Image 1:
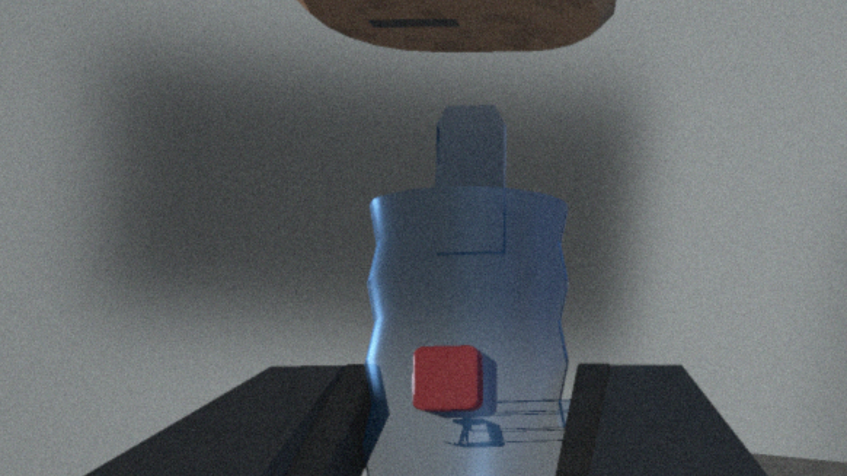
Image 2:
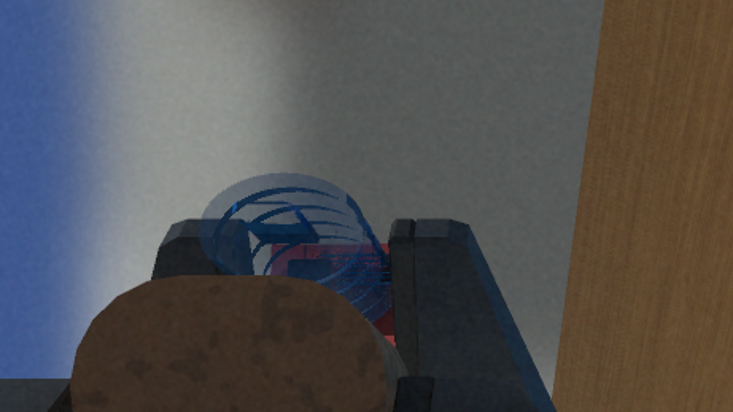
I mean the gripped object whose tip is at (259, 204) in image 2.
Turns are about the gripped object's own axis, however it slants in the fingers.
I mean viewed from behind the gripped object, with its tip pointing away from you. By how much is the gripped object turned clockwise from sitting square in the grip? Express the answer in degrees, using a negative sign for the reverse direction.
0
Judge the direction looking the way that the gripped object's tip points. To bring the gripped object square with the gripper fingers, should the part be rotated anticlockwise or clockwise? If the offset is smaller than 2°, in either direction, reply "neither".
neither
